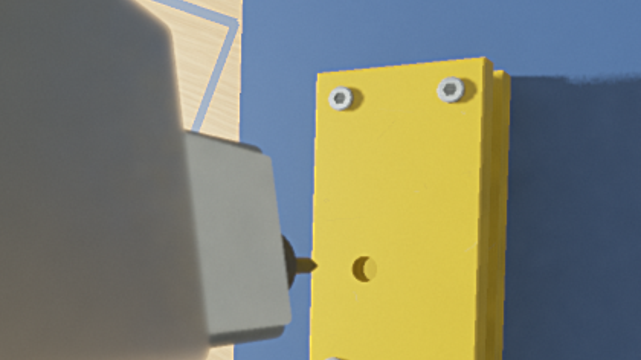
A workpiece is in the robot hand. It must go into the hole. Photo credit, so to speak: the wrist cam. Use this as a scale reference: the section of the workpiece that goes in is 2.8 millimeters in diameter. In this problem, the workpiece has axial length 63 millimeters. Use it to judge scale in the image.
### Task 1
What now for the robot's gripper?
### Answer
It's lined up and straight, so slide it straight in.
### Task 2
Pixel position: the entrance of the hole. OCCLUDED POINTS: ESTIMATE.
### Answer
[364, 269]
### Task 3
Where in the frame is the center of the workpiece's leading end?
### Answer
[317, 265]
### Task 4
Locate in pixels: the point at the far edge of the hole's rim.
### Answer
[351, 269]
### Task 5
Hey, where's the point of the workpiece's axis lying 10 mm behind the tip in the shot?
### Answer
[292, 265]
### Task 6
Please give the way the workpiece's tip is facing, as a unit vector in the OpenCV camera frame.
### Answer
[0.56, 0.00, 0.83]
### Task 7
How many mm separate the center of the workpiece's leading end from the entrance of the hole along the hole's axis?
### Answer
21.9 mm
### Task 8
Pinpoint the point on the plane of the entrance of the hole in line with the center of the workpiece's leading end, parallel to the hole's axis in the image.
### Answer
[364, 265]
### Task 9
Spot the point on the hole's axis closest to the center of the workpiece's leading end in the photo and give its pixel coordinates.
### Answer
[317, 269]
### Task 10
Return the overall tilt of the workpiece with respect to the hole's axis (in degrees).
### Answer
0.3°
